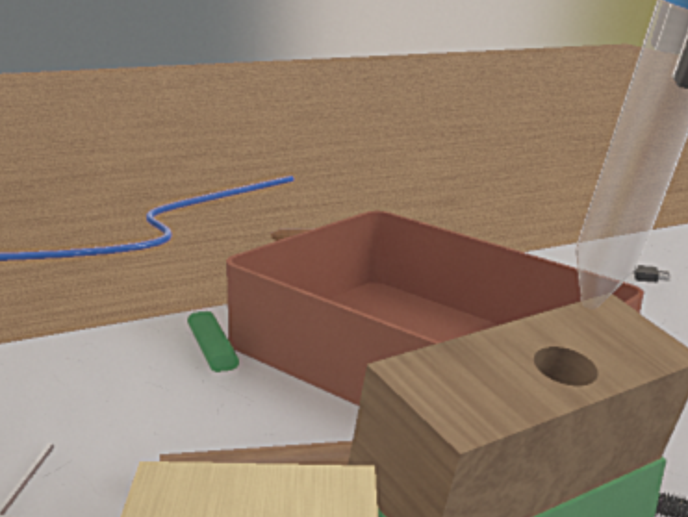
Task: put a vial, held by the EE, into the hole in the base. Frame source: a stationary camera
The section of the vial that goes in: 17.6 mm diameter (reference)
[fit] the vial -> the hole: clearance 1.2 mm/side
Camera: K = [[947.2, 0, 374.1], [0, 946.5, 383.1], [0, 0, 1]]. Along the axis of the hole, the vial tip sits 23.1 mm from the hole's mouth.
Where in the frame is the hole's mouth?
(565, 365)

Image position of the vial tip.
(589, 304)

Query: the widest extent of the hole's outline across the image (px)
67 px

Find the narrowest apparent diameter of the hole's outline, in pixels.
35 px

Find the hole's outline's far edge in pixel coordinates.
(571, 349)

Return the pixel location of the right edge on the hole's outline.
(597, 376)

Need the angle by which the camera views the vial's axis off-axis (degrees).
61°

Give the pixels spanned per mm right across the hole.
3.3

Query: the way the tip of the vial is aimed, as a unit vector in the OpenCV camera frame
[-0.16, 0.79, 0.60]

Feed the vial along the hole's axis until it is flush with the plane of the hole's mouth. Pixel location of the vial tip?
(567, 368)

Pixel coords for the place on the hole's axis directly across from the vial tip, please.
(588, 302)
